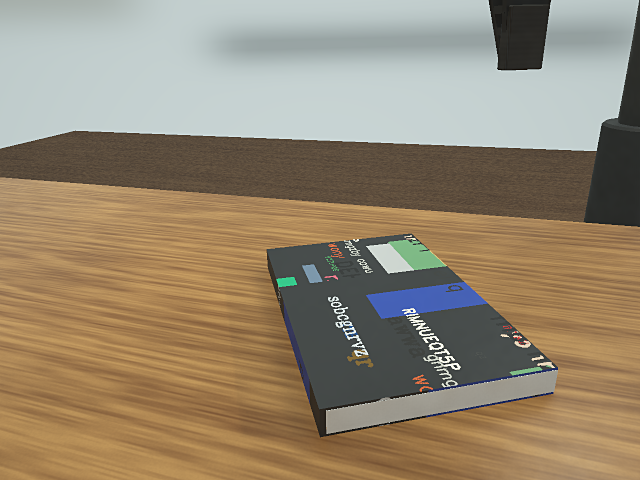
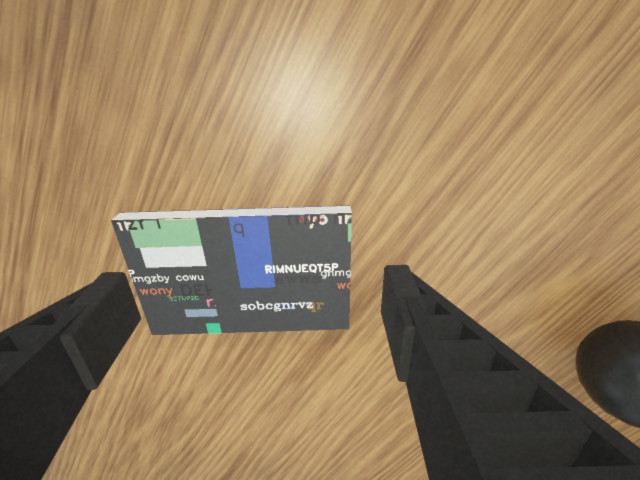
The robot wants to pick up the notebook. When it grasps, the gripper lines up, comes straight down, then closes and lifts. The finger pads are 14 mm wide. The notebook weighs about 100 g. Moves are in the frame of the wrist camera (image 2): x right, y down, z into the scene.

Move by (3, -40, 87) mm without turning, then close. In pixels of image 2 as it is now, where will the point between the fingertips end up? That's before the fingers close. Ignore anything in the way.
(293, 192)

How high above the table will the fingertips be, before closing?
9 mm

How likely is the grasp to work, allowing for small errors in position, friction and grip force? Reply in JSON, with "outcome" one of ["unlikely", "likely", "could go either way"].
{"outcome": "unlikely"}

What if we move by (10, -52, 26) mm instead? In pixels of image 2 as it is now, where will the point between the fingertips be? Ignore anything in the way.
(299, 137)

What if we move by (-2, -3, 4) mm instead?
(255, 282)

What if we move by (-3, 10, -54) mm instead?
(152, 443)

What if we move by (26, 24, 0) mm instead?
(351, 376)

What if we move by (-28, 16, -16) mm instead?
(126, 370)

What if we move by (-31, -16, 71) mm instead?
(221, 238)

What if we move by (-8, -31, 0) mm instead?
(230, 184)
